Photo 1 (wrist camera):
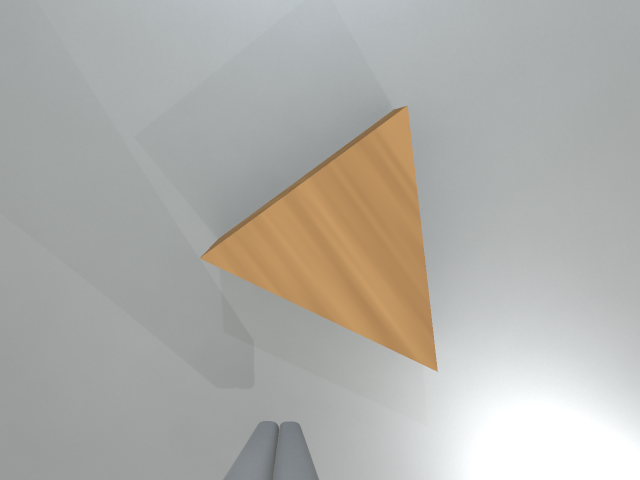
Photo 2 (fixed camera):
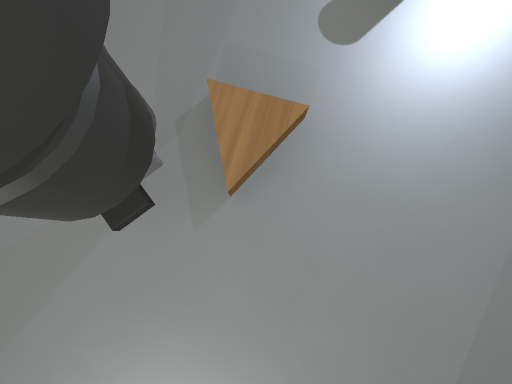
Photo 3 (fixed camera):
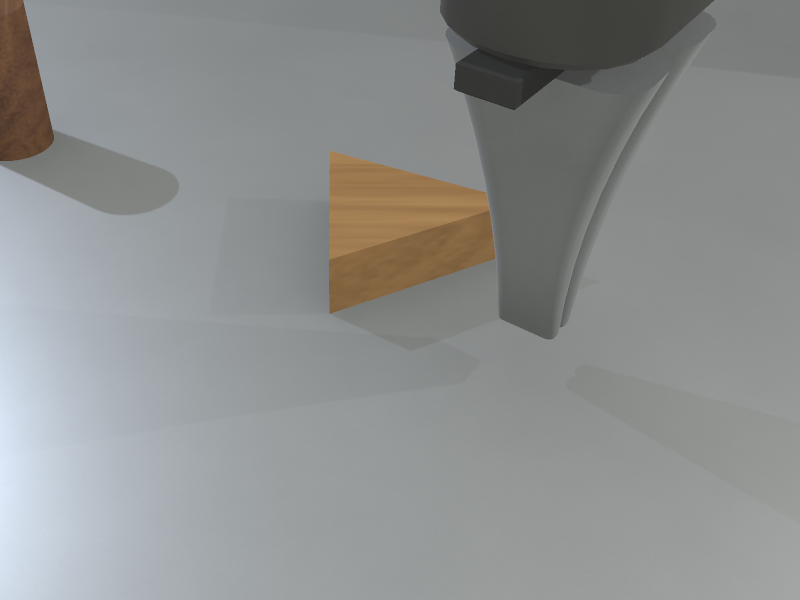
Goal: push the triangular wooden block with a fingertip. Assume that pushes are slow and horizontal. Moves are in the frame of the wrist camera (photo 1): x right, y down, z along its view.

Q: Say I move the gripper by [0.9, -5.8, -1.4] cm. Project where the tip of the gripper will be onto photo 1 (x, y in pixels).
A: [309, 236]

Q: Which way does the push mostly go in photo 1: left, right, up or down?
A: up

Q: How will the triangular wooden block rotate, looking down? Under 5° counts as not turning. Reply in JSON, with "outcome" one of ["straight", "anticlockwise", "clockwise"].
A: {"outcome": "clockwise"}
